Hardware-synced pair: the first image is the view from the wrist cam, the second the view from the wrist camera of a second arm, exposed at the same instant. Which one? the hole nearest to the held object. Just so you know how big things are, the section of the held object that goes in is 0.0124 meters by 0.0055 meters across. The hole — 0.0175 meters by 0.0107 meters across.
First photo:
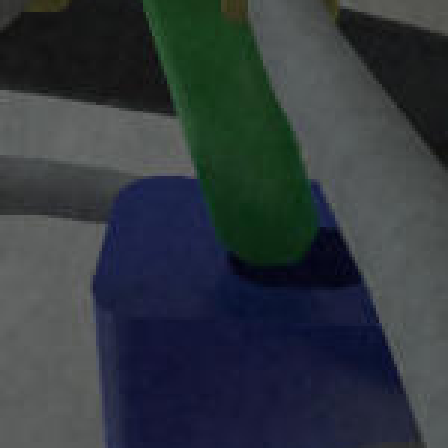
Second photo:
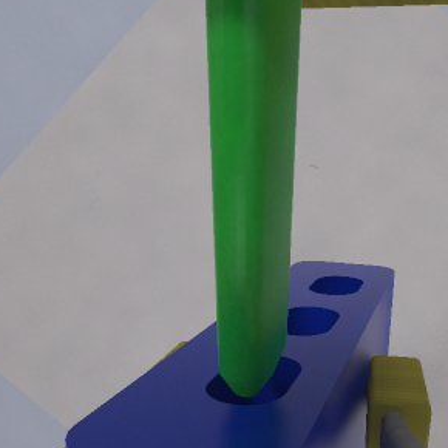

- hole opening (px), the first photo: (300, 256)
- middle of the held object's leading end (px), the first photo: (273, 253)
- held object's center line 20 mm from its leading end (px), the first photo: (236, 120)
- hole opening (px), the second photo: (256, 377)
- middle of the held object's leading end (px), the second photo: (253, 380)
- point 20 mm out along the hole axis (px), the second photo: (254, 226)
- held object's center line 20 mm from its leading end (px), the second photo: (254, 233)
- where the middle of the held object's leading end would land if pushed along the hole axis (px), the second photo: (253, 386)
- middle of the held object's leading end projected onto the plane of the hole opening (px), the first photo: (274, 259)

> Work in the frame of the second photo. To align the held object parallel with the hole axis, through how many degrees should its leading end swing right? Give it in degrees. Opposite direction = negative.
1

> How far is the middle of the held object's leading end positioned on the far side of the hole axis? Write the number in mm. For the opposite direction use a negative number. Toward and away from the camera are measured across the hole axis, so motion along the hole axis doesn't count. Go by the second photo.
-3.2

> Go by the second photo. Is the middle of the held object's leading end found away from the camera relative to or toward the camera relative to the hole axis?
toward

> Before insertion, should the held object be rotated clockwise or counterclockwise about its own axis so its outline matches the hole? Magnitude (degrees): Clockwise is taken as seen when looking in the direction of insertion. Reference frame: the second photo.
6° counterclockwise

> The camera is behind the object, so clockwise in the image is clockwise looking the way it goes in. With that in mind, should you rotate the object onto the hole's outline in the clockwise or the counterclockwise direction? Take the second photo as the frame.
Rotate it in the counterclockwise direction.

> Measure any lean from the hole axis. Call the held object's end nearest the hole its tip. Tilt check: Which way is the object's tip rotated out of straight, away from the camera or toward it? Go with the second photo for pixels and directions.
The tip is rotated 13° away from the camera.
